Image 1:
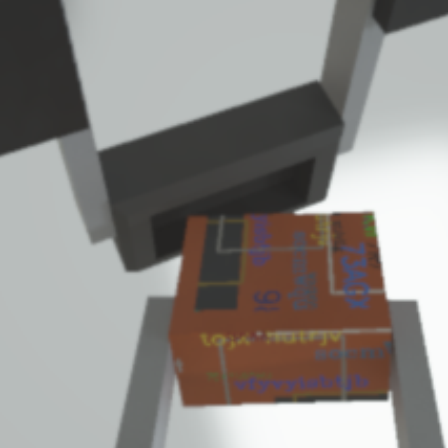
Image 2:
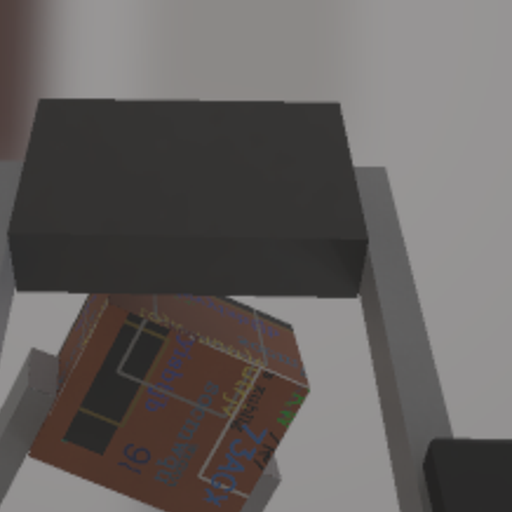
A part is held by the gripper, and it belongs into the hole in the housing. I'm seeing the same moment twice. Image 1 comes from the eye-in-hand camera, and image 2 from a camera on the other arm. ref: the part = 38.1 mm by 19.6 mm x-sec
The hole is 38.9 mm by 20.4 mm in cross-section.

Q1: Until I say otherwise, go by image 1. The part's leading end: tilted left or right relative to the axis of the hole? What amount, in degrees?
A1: right, 19°
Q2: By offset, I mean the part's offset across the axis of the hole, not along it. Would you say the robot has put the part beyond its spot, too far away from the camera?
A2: No
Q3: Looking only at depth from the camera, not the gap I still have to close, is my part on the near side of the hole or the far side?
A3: It's on the near side.
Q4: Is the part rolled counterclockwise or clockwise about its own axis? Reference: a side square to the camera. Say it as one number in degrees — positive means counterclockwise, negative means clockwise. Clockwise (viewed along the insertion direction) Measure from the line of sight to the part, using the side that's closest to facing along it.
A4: 3
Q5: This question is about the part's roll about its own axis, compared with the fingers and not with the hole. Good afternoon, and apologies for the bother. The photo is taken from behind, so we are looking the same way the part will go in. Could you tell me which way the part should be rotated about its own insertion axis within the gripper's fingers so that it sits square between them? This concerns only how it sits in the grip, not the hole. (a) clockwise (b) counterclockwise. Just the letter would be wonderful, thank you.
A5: a
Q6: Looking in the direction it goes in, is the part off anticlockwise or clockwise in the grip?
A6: anticlockwise
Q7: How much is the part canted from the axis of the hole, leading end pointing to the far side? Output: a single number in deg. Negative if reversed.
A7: 29
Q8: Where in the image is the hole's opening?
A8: (235, 208)
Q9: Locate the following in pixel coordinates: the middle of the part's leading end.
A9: (283, 249)
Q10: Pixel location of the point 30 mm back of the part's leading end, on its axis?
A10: (282, 360)
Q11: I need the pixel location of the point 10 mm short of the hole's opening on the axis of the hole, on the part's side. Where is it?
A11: (253, 245)
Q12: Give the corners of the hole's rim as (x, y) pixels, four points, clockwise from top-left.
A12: (149, 216), (316, 156), (307, 202), (156, 259)
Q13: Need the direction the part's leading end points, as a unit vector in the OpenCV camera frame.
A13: [0.00, -0.58, 0.82]
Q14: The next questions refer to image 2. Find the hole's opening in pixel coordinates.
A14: (185, 228)
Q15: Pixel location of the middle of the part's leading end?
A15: (206, 314)
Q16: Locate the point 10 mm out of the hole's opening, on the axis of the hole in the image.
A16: (184, 266)
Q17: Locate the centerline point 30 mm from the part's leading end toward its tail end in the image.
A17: (134, 447)
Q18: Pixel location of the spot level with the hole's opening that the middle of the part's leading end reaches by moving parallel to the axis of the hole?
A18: (208, 254)
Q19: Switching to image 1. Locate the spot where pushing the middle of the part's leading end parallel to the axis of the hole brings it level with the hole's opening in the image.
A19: (252, 189)
